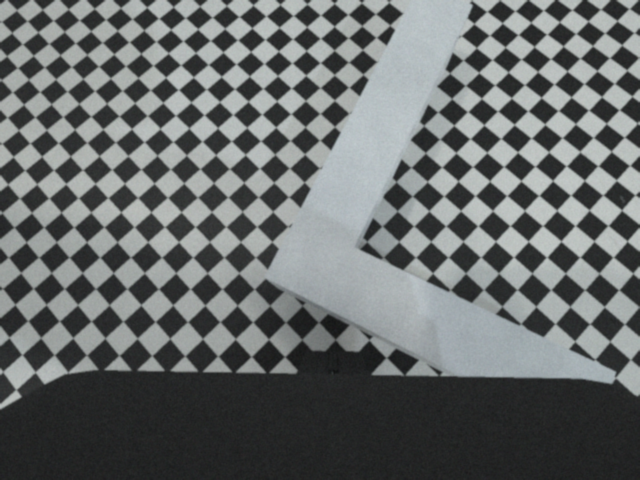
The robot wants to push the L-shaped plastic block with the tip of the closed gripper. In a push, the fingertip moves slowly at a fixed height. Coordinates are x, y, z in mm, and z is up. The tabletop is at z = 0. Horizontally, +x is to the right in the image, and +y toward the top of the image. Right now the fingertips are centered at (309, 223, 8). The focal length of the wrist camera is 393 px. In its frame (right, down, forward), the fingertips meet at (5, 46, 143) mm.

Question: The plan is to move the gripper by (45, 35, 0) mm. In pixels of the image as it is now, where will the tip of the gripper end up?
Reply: (452, 272)

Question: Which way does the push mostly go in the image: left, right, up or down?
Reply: right

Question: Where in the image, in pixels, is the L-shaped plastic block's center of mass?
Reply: (401, 223)

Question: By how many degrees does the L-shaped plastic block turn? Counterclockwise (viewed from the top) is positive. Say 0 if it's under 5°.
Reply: 26

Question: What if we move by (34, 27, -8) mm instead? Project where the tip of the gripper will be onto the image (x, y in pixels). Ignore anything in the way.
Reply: (419, 294)
